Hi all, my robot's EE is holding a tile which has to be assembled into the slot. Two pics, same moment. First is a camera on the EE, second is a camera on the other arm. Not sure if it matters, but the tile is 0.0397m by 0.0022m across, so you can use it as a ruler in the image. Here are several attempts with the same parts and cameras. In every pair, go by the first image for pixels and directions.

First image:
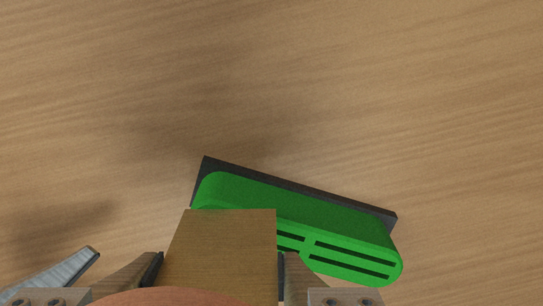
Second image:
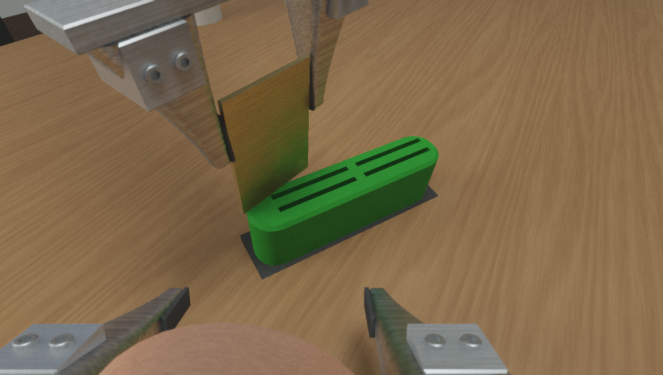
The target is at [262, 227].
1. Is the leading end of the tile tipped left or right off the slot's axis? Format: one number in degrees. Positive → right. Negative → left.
0

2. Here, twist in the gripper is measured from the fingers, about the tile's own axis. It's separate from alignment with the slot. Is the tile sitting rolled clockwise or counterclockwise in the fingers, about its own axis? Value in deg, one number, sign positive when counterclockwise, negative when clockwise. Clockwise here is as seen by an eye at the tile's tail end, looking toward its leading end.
0

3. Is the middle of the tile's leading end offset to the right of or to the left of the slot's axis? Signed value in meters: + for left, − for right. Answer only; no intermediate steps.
0.0149

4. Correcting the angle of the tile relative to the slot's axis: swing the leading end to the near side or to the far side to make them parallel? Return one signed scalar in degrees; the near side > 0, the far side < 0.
0

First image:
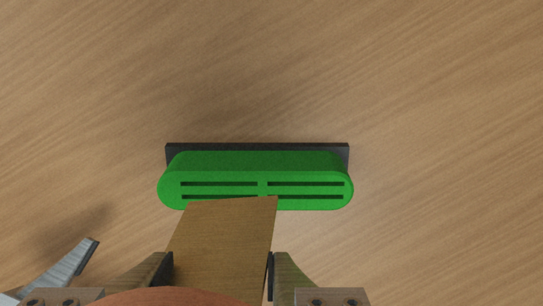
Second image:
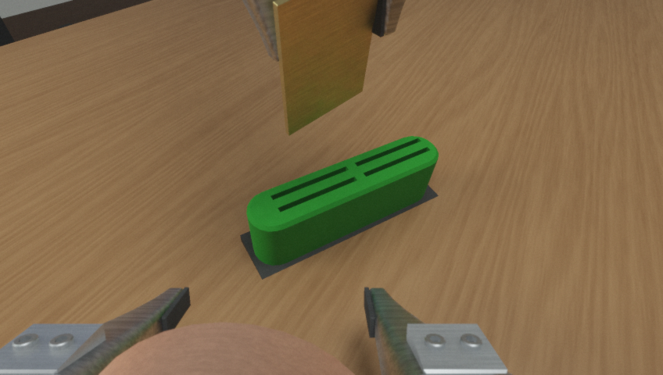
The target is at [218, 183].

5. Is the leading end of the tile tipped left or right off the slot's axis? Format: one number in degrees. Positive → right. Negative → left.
4

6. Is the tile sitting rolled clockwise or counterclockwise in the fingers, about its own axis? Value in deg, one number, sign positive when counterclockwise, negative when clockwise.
10

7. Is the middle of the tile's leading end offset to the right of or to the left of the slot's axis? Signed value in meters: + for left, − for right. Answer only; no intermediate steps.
-0.0082

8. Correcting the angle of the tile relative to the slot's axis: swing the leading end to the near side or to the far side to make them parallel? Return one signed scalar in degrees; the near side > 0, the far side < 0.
-11

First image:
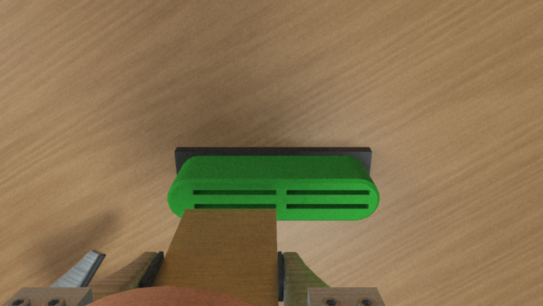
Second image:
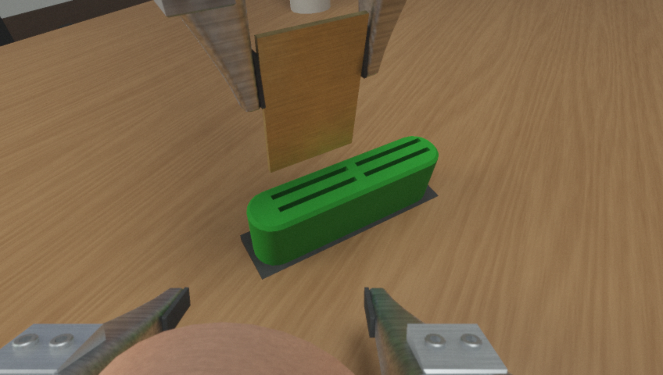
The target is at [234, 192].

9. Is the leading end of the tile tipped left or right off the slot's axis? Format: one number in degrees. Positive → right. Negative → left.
0

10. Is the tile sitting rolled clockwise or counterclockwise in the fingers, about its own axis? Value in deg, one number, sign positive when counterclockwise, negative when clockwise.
0

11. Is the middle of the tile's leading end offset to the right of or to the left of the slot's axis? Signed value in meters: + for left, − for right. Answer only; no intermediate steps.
0.0000

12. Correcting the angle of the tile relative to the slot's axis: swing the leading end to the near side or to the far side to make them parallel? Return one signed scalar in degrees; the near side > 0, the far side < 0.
0

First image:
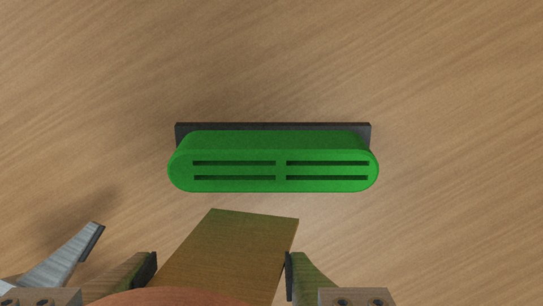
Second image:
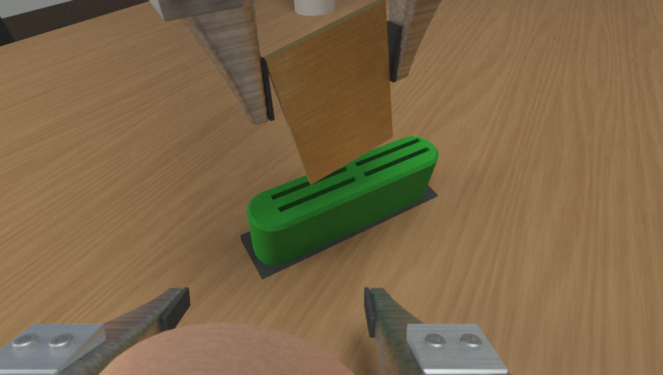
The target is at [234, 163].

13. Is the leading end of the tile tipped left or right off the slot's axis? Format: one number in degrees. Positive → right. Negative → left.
14

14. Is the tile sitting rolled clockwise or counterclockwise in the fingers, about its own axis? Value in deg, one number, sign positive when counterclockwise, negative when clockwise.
0

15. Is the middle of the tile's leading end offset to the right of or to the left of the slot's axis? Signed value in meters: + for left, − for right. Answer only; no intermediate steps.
-0.0127

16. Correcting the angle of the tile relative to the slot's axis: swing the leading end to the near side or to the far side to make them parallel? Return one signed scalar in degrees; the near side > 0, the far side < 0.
0

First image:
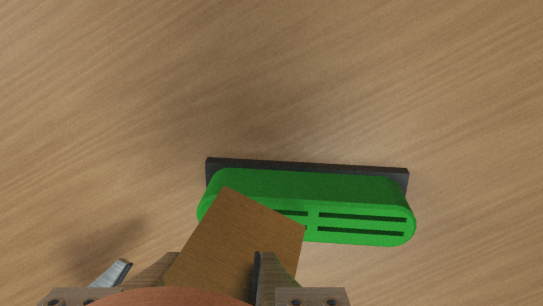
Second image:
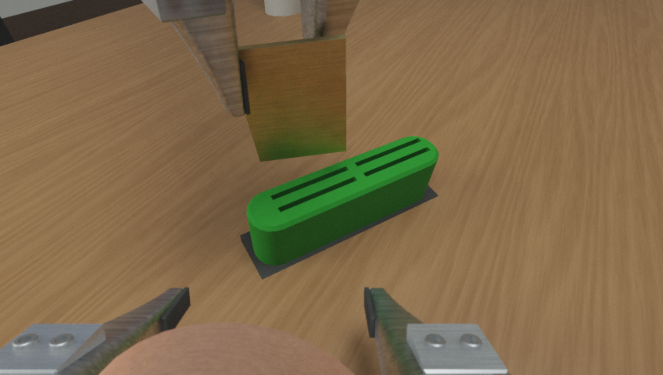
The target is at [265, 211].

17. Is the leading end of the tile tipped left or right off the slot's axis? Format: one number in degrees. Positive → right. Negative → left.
7

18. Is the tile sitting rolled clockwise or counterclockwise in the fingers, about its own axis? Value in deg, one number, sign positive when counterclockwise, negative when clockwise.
-24

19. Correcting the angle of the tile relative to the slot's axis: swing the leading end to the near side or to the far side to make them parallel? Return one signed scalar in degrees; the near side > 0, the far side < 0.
-4
